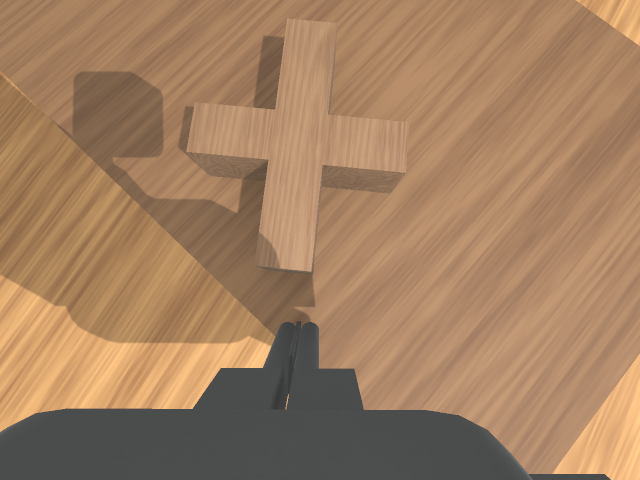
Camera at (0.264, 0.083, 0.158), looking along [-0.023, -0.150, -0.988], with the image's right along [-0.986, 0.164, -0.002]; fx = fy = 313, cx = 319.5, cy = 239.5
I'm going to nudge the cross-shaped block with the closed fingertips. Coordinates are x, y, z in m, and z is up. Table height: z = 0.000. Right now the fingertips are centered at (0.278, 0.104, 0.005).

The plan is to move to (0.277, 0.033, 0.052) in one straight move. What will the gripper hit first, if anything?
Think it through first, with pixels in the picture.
Path of the gripper's tip: (299, 339) to (261, 155)
Height above the table: 0.005 m to 0.052 m
After 0.028 m, a finger hits the cross-shaped block at (300, 270).
Answer: The cross-shaped block

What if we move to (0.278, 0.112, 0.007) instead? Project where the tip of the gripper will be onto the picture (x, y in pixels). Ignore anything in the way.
(301, 356)
